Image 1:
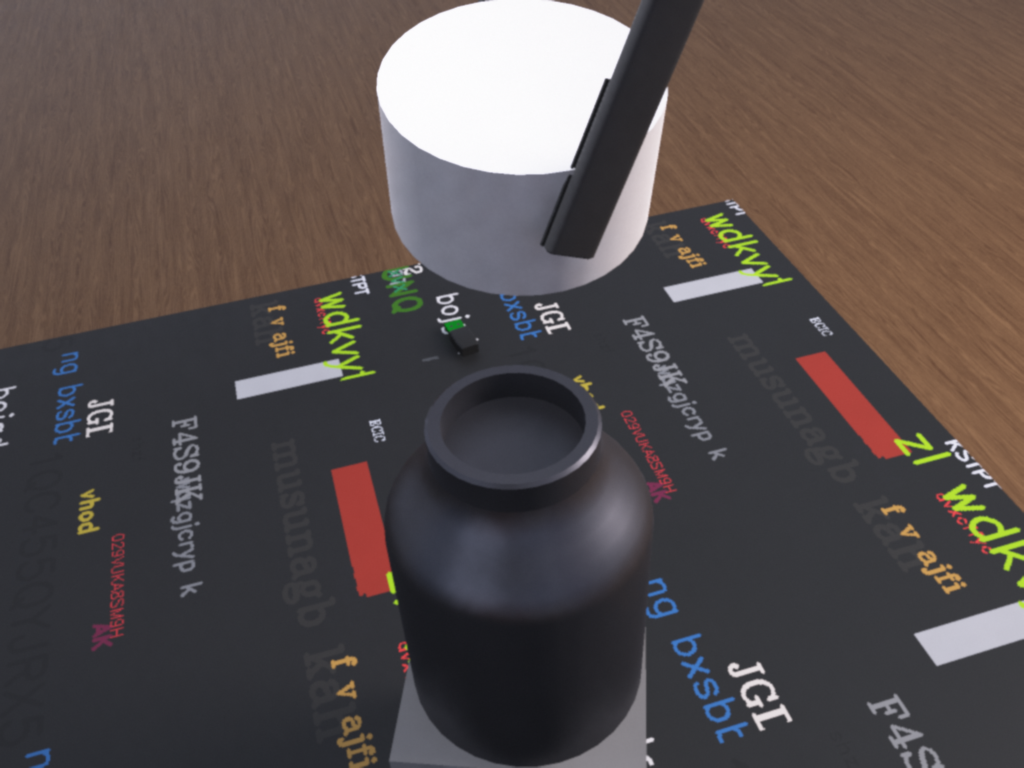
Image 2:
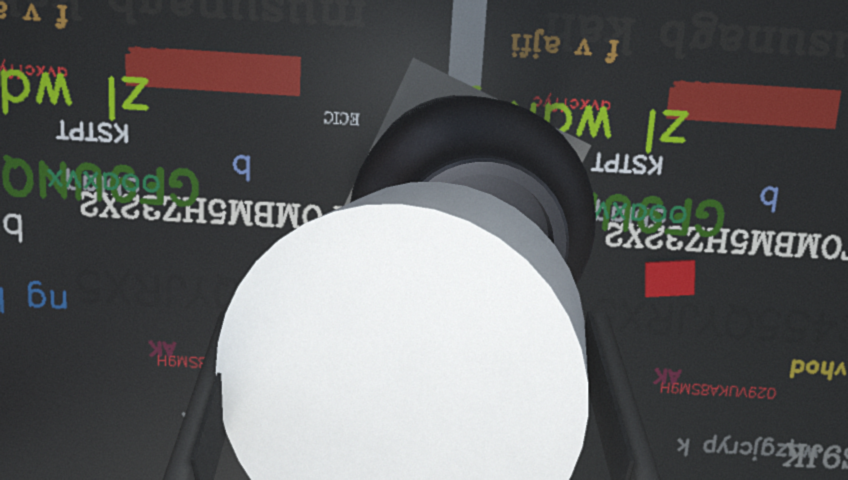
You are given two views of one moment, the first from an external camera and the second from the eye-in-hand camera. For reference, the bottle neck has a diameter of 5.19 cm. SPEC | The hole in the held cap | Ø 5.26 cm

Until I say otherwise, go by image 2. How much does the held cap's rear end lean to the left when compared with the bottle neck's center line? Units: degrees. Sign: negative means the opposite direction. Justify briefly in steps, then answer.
Leading end at (431, 330)
30 mm back along its center line: (396, 388)
If it were straight, that would be at (435, 392)
The difference has a component of 38.9 px to the left
At about 6.62 px/mm, that's 38.9 / 6.62 = 5.9 mm
Its rear end leans asin(5.9 / 30) = 11° that way, so its leading end points to the right
=> 11
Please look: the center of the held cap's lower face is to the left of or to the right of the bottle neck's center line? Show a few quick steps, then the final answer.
Leading end at (431, 330), bottle neck at (482, 246)
Gap along the axis ≈ 81.9 mm
Pushed straight on, it lands at (426, 244)
Its miss has a component of 55.6 px to the left
Scale that way ≈ 3.39 px/mm
Offset = 55.6 / 3.39 = 16.4 mm
=> Left
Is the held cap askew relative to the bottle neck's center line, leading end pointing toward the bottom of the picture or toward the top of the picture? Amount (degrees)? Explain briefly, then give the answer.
Leading end at (431, 330)
30 mm back along its center line: (396, 388)
If it were straight, that would be at (435, 392)
The difference has a component of 2.8 px toward the top of the picture
At about 6.24 px/mm, that's 2.8 / 6.24 = 0.4 mm
Its rear end leans asin(0.4 / 30) = 1° that way, so its leading end points toward the bottom of the picture
=> 1 degree down
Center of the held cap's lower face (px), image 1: (519, 202)
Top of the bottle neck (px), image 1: (512, 420)
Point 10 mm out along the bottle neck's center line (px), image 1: (511, 395)
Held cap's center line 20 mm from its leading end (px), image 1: (521, 128)
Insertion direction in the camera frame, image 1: [0.05, 0.75, 0.66]
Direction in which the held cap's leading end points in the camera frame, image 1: [-0.01, 0.61, 0.79]
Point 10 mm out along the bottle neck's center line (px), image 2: (484, 253)
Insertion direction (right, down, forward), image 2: [-0.01, -0.19, 0.98]
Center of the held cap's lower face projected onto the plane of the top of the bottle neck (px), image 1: (531, 458)
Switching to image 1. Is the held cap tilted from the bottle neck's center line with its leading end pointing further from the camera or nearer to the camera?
Further
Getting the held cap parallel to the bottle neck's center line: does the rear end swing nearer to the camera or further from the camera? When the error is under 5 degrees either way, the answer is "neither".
Further
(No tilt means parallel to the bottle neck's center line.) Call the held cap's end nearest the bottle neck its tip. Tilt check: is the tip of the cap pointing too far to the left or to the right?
left
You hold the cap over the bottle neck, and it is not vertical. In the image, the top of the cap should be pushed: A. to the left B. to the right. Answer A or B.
A
